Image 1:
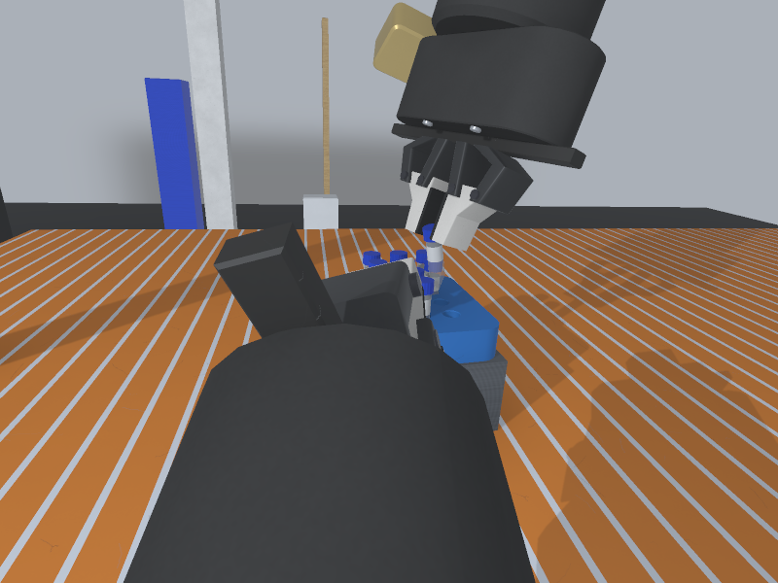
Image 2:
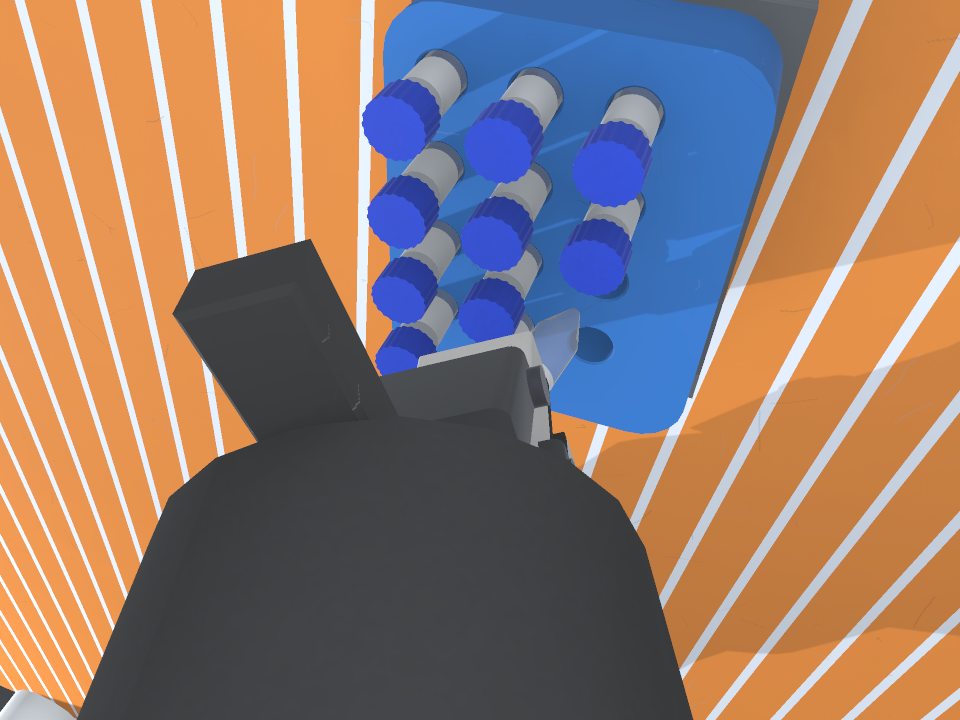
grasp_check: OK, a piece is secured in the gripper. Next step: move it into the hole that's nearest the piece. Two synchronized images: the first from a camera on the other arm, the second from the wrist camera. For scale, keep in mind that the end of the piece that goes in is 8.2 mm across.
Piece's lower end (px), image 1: (438, 287)
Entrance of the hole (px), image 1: (440, 302)
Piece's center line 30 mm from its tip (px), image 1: (433, 235)
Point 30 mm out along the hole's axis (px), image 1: (445, 249)
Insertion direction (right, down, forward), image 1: [-0.04, 0.93, 0.36]
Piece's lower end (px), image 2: (574, 312)
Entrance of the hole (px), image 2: (603, 280)
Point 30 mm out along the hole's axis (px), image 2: (561, 389)
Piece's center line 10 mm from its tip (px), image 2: (549, 348)
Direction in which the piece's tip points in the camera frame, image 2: [0.50, -0.64, 0.58]
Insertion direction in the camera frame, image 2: [0.32, -0.64, 0.70]
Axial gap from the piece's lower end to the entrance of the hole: 9.4 mm
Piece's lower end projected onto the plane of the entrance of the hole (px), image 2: (587, 282)
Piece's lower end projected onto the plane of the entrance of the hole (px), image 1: (436, 303)
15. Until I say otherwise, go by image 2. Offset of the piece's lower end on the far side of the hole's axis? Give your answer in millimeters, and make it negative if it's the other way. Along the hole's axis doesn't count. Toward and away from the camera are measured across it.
1.7
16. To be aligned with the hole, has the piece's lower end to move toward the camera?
Yes
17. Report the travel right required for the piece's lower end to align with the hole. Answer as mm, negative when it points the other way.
2.6
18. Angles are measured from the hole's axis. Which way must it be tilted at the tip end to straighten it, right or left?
left
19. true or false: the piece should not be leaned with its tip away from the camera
false
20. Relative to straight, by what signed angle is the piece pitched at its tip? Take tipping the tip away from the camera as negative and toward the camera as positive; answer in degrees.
+7°
